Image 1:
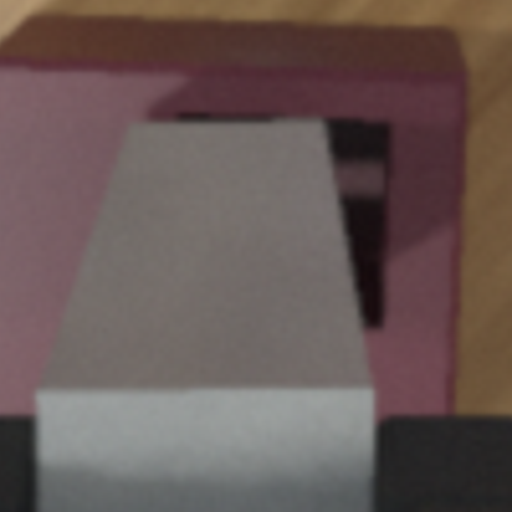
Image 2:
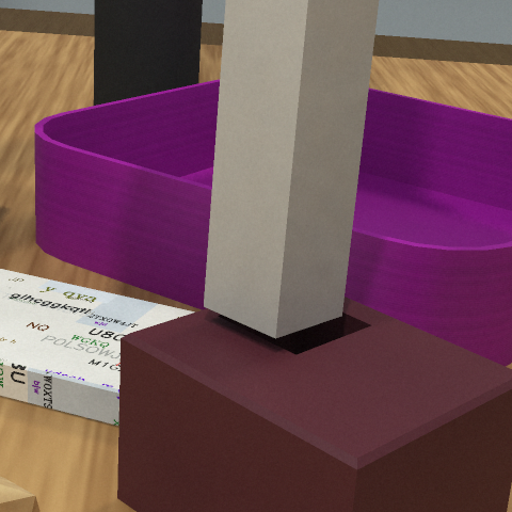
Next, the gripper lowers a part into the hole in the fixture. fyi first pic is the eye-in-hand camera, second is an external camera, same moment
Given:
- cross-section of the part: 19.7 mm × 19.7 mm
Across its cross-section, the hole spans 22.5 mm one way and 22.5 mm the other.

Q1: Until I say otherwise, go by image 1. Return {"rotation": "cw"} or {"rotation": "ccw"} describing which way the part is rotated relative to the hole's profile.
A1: {"rotation": "ccw"}
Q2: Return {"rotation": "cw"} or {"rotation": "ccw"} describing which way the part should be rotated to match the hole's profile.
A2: {"rotation": "cw"}
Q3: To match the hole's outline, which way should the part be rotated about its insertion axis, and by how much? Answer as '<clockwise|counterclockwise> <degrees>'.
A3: clockwise 2
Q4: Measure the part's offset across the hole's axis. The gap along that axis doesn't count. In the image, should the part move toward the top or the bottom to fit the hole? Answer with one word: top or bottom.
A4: bottom
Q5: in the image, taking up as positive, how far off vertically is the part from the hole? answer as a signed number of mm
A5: +1.3 mm
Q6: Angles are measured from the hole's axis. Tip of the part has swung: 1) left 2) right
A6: 1
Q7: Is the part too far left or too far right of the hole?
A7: left
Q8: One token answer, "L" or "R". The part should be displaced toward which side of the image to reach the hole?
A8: R
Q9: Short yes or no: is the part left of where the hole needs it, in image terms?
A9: Yes
